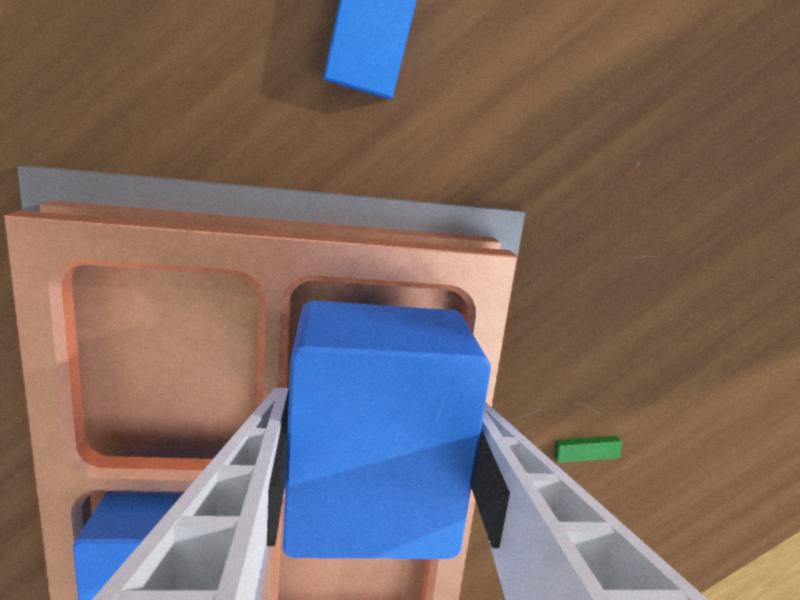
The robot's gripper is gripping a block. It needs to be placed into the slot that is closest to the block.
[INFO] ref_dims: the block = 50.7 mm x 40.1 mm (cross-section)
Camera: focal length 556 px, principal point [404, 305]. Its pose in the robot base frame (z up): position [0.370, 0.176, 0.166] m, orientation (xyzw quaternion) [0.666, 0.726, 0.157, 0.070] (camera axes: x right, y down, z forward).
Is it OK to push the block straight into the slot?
Yes. It's lined up and straight, so push it straight in.
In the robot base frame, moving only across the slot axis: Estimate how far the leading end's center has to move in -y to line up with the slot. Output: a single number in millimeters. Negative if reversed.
0
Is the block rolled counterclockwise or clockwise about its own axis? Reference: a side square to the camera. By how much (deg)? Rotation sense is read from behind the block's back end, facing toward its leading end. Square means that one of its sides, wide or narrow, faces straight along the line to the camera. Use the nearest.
clockwise, 10.8°
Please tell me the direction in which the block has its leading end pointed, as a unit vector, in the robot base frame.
[0.00, 0.00, -1.00]
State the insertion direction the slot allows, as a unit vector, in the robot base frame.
[0.00, 0.00, -1.00]
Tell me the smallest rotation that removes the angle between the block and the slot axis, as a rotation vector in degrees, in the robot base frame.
[0, 0, 0]
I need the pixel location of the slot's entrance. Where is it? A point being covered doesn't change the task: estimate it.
[373, 388]
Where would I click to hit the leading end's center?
[375, 396]
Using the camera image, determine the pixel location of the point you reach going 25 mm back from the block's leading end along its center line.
[381, 450]
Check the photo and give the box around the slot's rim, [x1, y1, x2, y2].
[281, 281, 472, 480]
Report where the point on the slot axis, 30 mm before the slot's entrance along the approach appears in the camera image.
[380, 450]
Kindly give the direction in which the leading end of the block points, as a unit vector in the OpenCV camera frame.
[-0.10, -0.32, 0.94]
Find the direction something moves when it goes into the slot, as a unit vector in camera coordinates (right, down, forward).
[-0.11, -0.32, 0.94]
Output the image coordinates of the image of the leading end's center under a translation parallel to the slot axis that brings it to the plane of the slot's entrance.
[373, 382]
